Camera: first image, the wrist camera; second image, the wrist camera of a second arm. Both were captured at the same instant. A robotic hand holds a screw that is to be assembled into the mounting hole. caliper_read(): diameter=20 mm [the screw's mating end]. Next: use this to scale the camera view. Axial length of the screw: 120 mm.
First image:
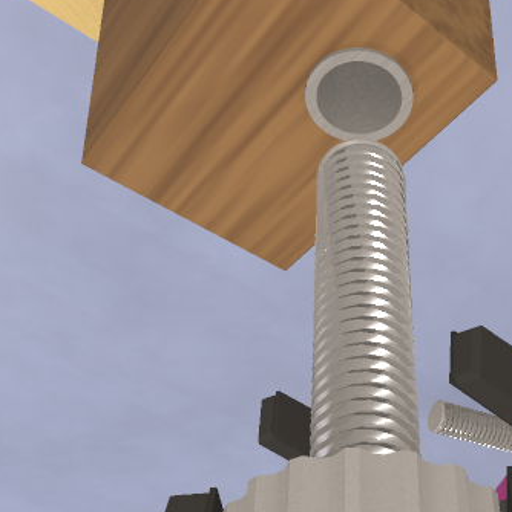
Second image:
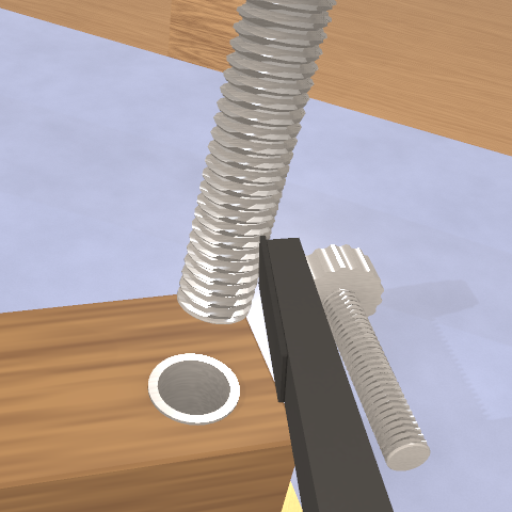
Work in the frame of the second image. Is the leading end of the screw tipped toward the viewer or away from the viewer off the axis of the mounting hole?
toward
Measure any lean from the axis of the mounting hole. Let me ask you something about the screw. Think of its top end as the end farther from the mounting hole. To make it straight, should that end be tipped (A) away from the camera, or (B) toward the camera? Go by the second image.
B
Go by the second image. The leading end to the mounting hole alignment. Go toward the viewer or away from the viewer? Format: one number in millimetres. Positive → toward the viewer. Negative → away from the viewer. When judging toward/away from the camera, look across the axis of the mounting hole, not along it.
3.4
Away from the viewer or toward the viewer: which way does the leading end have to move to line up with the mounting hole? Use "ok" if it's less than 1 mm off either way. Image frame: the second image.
toward
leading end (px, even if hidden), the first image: [361, 176]
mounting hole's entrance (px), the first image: [359, 99]
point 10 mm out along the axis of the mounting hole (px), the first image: [359, 129]
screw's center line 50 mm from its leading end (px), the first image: [363, 329]
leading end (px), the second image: [212, 304]
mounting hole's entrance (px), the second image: [194, 386]
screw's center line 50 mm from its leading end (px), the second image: [257, 120]
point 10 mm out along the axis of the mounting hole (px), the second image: [197, 362]
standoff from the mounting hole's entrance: 28.9 mm
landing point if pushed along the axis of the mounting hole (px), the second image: [202, 378]
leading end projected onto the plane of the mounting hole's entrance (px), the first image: [359, 84]
